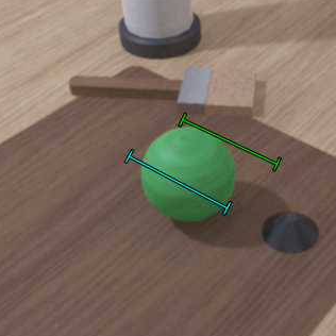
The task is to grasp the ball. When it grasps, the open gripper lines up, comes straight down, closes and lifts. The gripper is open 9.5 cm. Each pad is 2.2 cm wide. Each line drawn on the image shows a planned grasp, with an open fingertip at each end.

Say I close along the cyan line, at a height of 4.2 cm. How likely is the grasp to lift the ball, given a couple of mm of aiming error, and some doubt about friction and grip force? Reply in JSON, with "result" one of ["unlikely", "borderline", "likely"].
{"result": "likely"}
